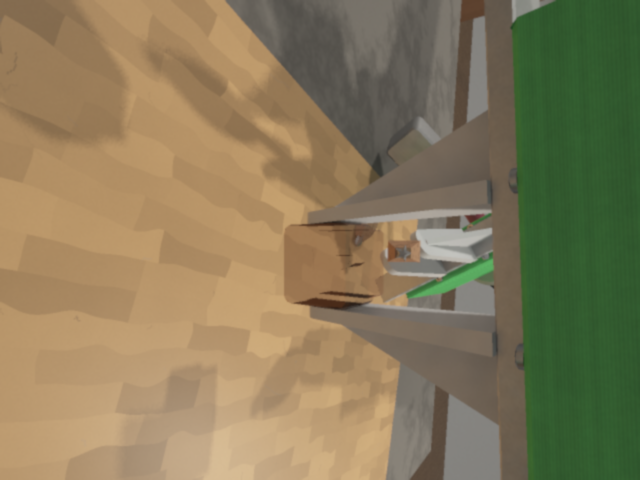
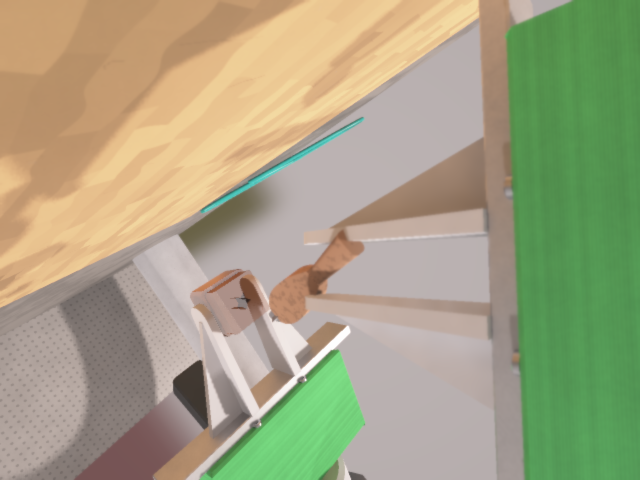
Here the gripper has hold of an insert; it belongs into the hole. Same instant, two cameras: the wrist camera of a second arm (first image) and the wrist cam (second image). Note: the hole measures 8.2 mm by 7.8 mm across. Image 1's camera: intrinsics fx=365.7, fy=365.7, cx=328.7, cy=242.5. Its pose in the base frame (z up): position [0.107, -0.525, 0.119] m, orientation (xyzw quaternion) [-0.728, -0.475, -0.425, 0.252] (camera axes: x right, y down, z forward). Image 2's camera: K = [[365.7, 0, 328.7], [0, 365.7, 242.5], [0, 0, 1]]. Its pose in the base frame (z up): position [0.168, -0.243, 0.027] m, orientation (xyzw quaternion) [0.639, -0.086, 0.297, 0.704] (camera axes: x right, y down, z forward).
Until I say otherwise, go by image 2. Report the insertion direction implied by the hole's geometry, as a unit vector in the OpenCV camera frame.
[-0.66, 0.13, 0.74]
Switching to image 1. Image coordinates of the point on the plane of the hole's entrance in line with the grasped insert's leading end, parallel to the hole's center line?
(371, 255)
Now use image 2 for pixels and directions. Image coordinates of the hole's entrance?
(242, 301)
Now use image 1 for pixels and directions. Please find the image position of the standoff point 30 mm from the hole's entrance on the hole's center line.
(393, 259)
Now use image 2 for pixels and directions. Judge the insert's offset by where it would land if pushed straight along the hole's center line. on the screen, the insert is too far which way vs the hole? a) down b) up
a
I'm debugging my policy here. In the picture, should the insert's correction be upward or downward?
Upward
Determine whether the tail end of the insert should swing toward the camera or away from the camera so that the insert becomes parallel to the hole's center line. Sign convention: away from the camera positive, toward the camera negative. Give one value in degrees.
+15
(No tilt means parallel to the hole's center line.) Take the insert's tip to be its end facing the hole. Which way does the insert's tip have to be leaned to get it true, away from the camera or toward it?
Toward
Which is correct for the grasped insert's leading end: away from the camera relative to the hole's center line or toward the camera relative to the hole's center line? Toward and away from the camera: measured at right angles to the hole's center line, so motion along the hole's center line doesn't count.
Away
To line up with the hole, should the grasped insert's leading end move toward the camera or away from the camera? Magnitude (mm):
Toward, 1.8 mm
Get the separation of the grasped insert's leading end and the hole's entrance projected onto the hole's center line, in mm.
24.5 mm
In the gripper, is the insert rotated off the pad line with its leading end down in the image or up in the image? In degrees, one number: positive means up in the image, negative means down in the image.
-25
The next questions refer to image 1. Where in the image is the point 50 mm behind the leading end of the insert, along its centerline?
(404, 249)
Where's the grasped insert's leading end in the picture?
(402, 253)
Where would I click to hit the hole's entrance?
(355, 262)
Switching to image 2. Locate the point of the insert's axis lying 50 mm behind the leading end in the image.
(322, 270)
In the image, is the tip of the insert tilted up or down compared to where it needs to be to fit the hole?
down
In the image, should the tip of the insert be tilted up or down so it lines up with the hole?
up
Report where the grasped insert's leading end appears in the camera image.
(273, 318)
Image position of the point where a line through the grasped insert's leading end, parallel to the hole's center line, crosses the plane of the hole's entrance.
(245, 316)
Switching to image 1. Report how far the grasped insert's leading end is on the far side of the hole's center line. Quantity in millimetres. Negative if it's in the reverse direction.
-7.1
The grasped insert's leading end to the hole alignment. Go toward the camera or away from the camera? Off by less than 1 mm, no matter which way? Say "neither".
Away
